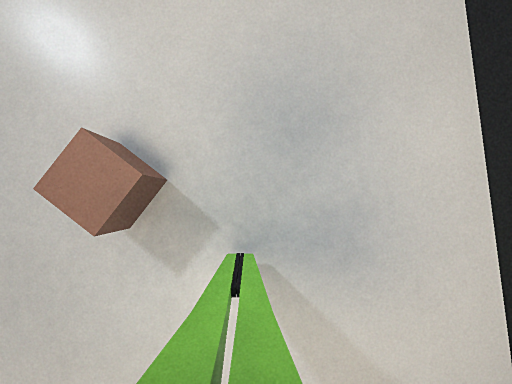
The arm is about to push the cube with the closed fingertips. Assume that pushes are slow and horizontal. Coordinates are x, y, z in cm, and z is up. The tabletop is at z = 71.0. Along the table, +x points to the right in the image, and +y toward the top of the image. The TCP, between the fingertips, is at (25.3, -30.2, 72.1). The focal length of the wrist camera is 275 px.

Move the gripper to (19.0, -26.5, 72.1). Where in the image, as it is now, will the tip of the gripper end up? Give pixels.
(136, 195)

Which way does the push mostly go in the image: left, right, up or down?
left

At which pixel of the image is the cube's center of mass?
(108, 183)

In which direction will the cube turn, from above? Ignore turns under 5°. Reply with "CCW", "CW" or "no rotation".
no rotation

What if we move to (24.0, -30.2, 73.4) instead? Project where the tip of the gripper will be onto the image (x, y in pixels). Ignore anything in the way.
(216, 261)

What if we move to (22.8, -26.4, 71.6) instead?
(200, 194)
